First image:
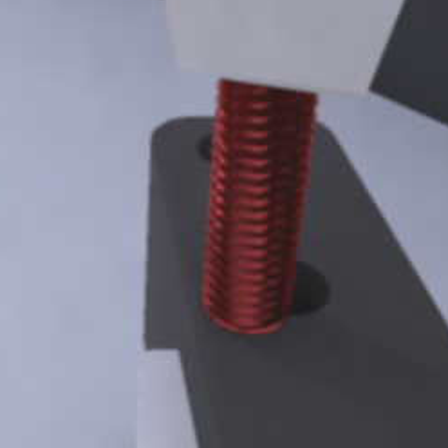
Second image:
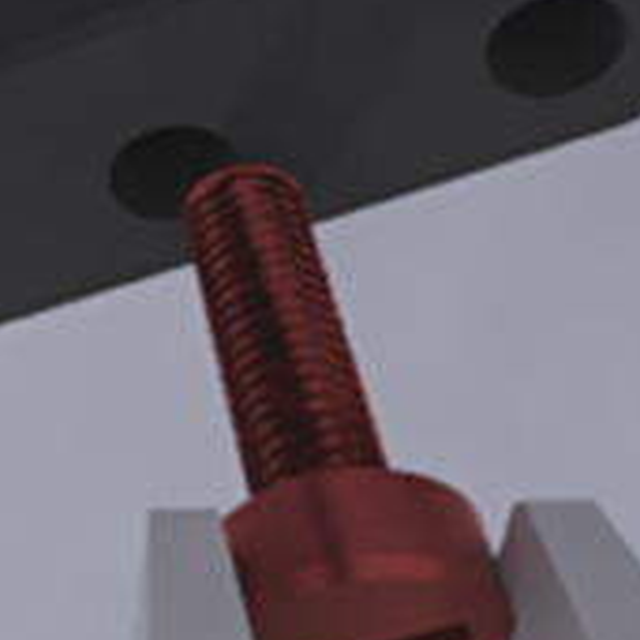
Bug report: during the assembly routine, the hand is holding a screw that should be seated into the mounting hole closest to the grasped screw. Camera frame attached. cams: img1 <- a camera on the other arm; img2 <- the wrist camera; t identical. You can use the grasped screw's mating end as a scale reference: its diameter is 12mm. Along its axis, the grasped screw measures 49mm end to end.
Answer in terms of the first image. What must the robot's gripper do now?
Shift the screw 5 mm right and 6 mm away from the camera. Then guide it straight in.
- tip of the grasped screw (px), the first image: x=244, y=306
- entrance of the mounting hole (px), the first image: x=283, y=284
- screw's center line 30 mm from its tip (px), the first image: x=264, y=117
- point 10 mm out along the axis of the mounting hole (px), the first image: x=291, y=227
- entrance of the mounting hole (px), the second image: x=173, y=174
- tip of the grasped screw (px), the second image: x=240, y=204
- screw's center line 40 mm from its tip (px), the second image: x=338, y=552
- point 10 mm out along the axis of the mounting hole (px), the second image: x=190, y=248
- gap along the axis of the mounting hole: 0 mm
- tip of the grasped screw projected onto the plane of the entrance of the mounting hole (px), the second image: x=240, y=202
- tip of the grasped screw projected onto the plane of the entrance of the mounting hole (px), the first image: x=244, y=308
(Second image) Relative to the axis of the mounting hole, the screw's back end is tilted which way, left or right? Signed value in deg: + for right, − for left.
+1
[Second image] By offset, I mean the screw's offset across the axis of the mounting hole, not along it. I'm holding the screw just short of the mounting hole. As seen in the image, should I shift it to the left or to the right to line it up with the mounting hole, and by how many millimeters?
To the left, 6 mm
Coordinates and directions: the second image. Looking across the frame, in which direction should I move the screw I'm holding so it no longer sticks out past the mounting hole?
To the left.
